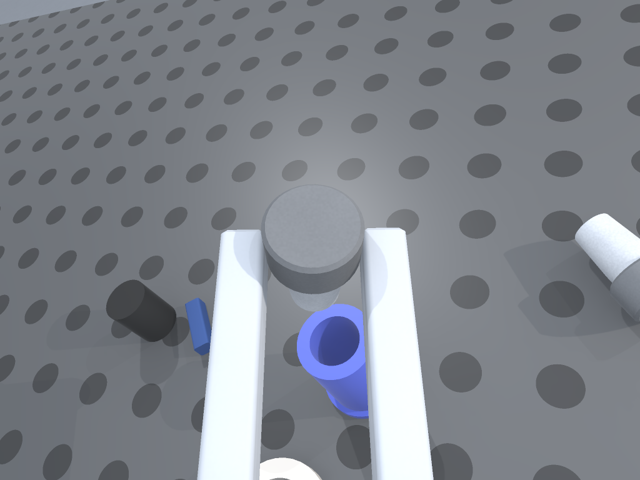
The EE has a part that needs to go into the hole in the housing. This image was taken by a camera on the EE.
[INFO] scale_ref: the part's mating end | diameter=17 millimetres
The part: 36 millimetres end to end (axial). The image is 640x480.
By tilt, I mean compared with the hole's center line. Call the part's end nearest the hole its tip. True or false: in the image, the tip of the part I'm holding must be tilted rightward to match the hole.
True
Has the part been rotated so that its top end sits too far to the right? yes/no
yes
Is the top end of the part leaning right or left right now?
Right
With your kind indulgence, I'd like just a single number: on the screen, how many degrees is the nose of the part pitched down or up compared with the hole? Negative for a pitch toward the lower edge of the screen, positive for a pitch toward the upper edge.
+6°
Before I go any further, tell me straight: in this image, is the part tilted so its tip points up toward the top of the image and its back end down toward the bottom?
Yes
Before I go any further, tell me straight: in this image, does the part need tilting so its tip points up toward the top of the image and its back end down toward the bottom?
No
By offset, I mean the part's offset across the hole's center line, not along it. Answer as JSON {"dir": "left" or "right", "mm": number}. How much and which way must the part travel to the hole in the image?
{"dir": "left", "mm": 3.5}
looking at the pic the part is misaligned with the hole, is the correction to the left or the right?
to the left
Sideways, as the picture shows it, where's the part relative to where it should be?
Too far right
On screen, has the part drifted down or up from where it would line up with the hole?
Up
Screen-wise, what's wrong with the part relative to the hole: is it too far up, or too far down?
It's too far up on the screen.
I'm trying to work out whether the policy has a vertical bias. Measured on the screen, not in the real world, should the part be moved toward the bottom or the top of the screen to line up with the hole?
Bottom
